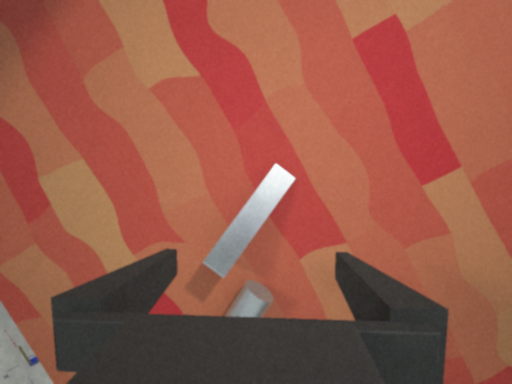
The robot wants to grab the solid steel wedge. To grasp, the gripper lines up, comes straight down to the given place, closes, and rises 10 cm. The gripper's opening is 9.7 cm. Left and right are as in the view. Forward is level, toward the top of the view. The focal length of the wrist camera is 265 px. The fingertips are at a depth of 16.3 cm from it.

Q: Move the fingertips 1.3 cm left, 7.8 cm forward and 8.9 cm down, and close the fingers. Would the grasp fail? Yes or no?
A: Yes
